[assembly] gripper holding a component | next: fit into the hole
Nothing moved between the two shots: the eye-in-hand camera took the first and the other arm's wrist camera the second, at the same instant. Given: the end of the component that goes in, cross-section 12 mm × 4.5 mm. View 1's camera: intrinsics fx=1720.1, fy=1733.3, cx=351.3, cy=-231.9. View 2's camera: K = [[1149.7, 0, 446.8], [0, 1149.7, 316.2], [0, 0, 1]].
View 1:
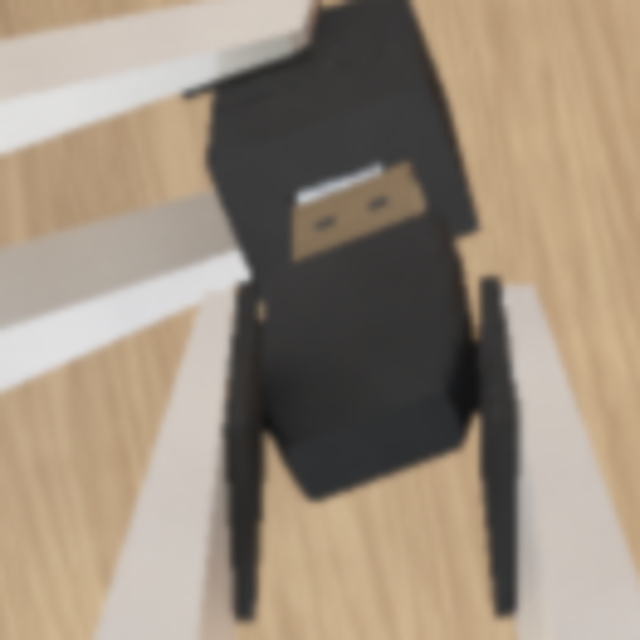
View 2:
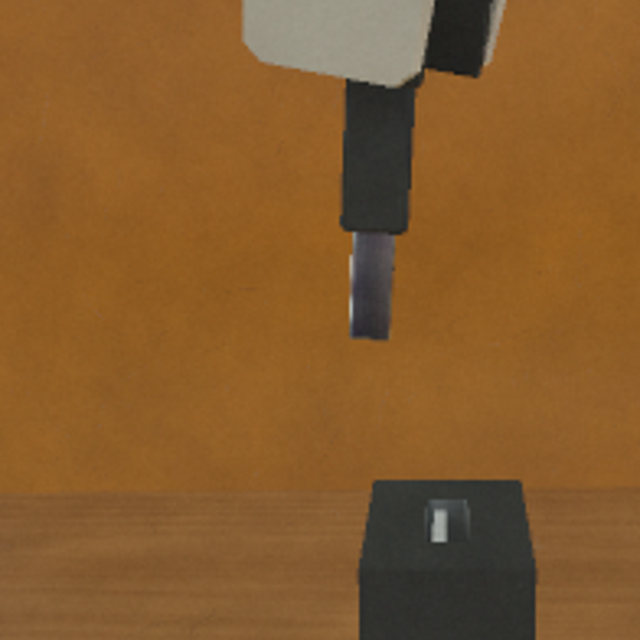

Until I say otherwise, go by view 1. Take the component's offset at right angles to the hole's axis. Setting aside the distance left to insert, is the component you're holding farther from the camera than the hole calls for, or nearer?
Nearer

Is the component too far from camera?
No

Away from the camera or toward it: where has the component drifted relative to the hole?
Toward it

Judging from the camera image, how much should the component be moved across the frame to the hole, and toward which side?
1.4 mm toward the left

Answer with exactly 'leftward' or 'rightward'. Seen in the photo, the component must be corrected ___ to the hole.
leftward

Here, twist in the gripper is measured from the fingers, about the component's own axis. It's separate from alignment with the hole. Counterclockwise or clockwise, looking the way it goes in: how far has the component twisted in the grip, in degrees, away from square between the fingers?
counterclockwise, 21 degrees

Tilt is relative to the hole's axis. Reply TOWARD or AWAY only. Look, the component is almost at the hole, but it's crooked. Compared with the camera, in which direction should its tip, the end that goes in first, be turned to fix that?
AWAY

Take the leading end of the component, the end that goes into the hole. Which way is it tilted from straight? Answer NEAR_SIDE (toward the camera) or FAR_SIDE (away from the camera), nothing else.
NEAR_SIDE

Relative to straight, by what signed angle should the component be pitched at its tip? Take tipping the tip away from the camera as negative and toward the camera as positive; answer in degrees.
-4°
